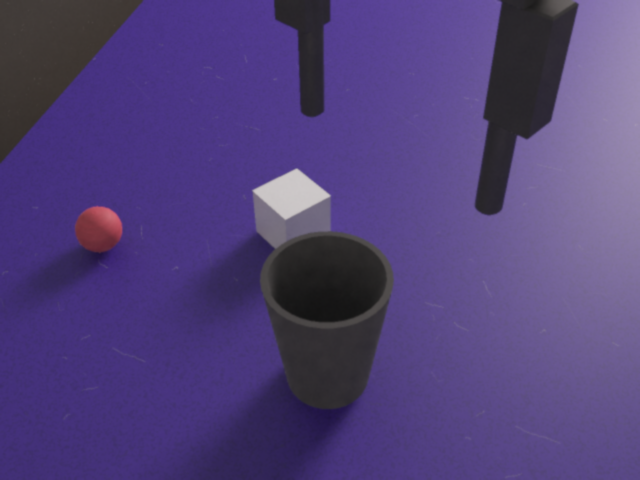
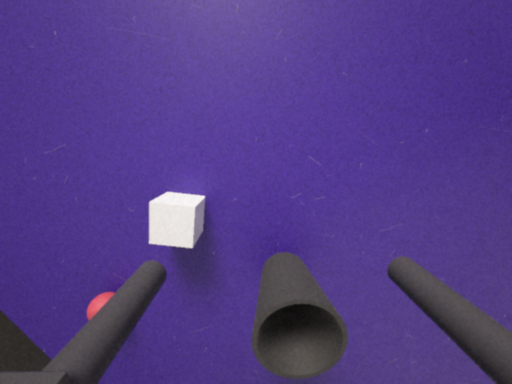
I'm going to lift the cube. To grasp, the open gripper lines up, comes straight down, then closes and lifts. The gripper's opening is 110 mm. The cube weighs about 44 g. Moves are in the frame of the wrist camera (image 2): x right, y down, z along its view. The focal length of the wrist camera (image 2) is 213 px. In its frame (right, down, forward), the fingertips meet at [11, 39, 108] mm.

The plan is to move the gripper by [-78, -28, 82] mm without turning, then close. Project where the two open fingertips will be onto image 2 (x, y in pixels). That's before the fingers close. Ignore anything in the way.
[118, 205] and [241, 203]

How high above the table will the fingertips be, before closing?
21 mm

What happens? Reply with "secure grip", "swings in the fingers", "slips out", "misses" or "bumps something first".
secure grip
